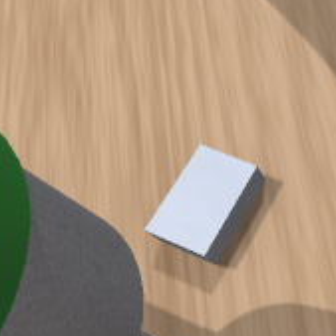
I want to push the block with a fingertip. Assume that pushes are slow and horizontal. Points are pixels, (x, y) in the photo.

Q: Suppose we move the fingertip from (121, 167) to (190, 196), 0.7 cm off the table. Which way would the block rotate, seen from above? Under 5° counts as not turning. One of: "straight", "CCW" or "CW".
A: straight
